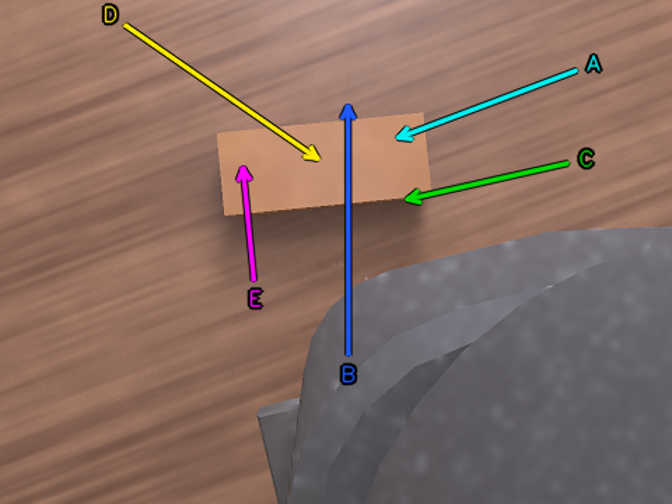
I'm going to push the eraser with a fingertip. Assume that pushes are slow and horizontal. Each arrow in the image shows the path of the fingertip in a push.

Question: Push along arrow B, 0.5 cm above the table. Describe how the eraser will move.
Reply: It slides, and turns counterclockwise by about 45° (seen from above).
